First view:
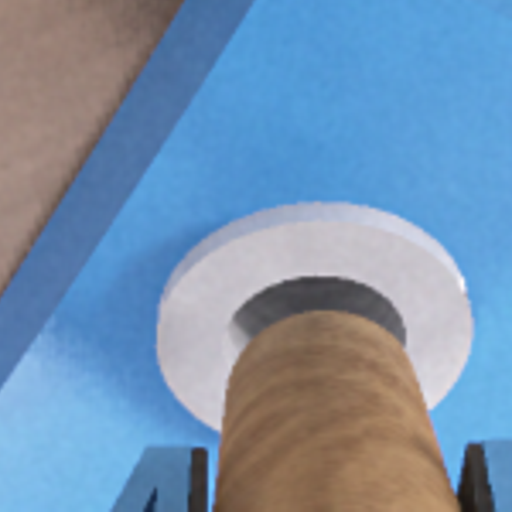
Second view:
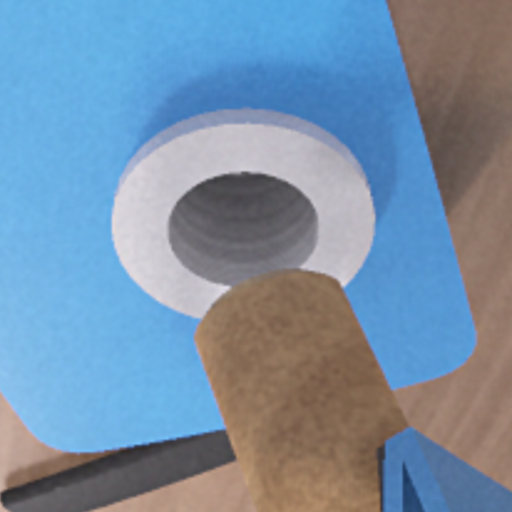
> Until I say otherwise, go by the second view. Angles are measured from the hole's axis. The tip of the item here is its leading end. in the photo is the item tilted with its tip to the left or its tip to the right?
left

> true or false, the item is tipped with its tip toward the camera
true

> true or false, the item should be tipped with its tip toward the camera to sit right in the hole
false

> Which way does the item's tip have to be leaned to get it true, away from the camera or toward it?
Away

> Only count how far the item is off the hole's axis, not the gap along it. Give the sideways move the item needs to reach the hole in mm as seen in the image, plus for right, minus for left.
-2.1 mm

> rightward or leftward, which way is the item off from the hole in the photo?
rightward

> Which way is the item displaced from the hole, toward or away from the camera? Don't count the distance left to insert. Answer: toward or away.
away
